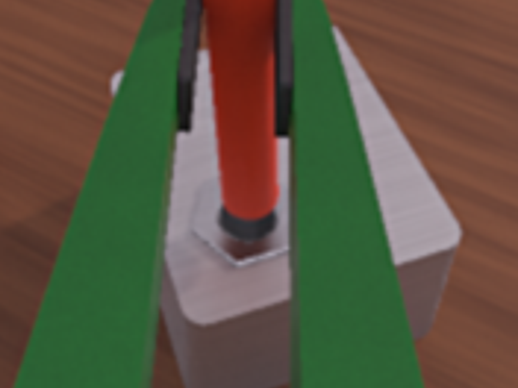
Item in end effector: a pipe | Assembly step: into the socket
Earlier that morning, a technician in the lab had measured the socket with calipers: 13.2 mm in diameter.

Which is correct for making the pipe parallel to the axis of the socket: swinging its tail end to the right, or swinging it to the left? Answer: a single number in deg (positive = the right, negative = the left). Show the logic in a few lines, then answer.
Tip at (249, 193)
50 mm back along its center line: (240, 33)
If it were straight, that would be at (254, 35)
The difference has a component of 13.7 px to the left
At about 5.4 px/mm, that's 13.7 / 5.4 = 2.5 mm
Its tail end leans asin(2.5 / 50) = 3° that way, so its tip points to the right
Final answer: 3
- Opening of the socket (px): (247, 212)
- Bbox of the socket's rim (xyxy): [219, 188, 276, 237]
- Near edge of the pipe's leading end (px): (249, 218)
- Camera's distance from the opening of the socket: 21.1 cm
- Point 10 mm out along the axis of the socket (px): (248, 186)
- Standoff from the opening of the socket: 9.4 mm
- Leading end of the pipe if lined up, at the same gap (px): (248, 188)
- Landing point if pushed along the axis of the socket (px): (249, 217)
